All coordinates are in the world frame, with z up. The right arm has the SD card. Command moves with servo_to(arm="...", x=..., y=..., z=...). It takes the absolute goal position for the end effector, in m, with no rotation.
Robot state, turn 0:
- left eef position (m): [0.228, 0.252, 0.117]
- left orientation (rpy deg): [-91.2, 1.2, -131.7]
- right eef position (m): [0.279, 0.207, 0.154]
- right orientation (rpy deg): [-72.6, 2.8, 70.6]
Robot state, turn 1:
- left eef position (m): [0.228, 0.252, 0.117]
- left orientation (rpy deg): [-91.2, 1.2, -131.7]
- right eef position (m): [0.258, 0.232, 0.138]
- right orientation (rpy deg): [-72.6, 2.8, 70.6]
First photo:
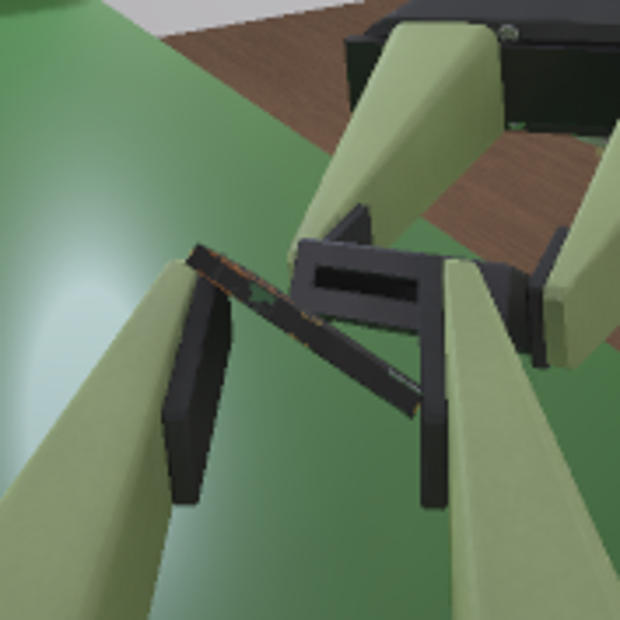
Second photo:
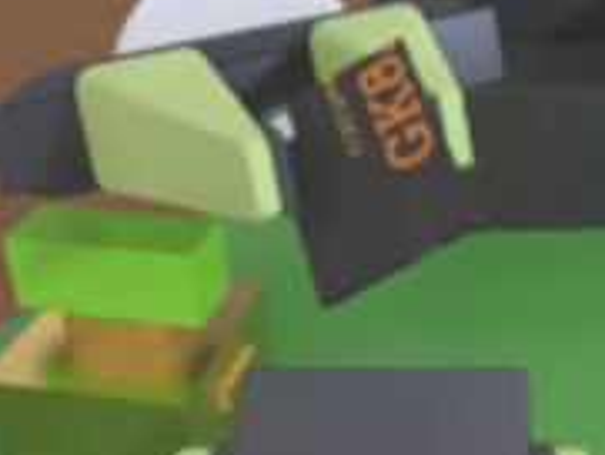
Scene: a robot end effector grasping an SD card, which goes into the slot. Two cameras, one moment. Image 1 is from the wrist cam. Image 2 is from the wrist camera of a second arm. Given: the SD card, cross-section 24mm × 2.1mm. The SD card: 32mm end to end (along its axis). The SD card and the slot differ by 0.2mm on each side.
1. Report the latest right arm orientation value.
[-72.6, 2.8, 70.6]
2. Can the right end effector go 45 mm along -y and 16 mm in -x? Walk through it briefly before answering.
Now at [0.258, 0.232, 0.138]
Move by [-0.016, -0.045, 0.000]
x: 0.258 - 0.016 = 0.242
y: 0.232 - 0.045 = 0.187
z: 0.138 + 0.000 = 0.138
Final answer: servo_to(arm="right", x=0.242, y=0.187, z=0.138)
